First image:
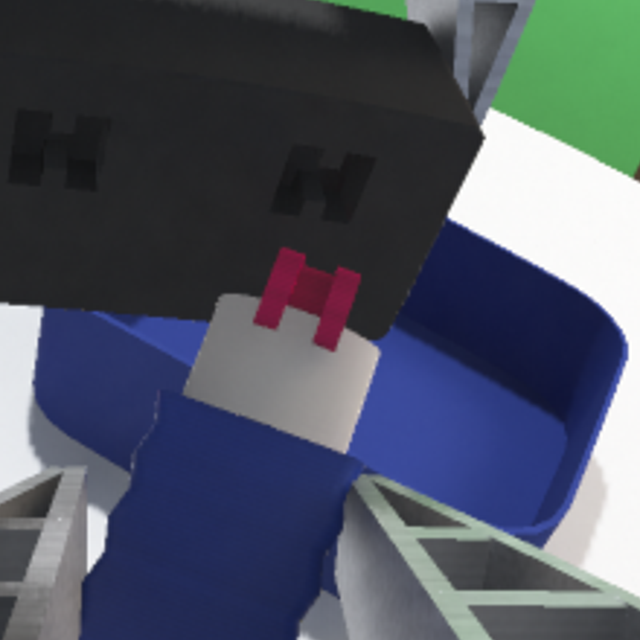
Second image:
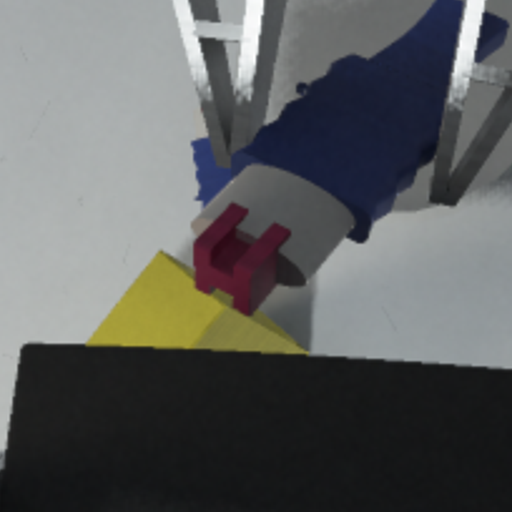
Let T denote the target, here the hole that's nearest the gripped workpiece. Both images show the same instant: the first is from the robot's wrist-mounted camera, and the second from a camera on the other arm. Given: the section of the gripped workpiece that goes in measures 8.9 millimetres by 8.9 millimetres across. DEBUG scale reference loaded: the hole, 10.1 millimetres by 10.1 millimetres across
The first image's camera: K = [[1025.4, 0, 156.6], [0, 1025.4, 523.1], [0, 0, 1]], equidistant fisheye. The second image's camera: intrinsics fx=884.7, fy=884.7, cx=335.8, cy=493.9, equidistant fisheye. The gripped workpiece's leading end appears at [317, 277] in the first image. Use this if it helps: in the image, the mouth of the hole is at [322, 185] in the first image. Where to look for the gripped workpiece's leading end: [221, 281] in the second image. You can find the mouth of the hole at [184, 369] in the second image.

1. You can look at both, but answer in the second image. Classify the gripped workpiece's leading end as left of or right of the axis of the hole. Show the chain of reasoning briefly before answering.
Tip at [221, 281], hole at [184, 369]
Gap along the axis ≈ 12.4 mm
Pushed straight in, it lands at [208, 376]
Its miss has a component of 24.0 px right
Scale that way ≈ 8.18 px/mm
Offset = 24.0 / 8.18 = 2.9 mm
Answer: right
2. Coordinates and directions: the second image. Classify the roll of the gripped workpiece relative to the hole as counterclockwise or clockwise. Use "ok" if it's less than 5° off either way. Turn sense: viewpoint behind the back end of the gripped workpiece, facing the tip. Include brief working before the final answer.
Across its tip, its midline runs from [193, 267] to [249, 296]
Matched to the hole, that would run from [194, 271] to [249, 292]
So it's rolled about 10° counterclockwise
Answer: counterclockwise
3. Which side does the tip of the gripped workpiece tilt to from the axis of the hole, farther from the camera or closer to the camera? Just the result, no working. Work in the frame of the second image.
closer
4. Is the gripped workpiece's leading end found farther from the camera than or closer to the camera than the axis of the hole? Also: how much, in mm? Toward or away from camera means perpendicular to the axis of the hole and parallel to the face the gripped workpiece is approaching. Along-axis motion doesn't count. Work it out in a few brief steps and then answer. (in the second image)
The second image: tip at [221, 281], hole at [184, 369]
The first image: tip at [317, 277], hole at [322, 185]
Let g be the gap along the axis, d the offset away from the second image's camera, and s the offset to the right in the second image
s ≈ 2.9 mm
In the second image it looks 11.7 mm out along the axis: 0.98 g - 0.19 d = 11.7
In the first image it looks 9.5 mm out along the axis: 0.63 g + 0.76 d - 0.13 s = 9.5
Solving: g = 12.5 mm, d = 2.7 mm
Answer: farther, 2.7 mm
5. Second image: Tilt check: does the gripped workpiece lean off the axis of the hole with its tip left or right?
left
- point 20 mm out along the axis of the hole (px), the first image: [357, 305]
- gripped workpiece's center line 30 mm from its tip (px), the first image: [222, 533]
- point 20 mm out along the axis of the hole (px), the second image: [207, 215]
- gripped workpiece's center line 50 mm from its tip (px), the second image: [401, 89]
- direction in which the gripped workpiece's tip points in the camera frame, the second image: [-0.50, 0.75, -0.44]
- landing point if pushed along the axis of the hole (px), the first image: [298, 206]
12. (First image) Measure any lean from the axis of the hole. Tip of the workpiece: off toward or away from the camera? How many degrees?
Toward, 15°
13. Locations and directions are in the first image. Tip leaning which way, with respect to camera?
Toward the camera.
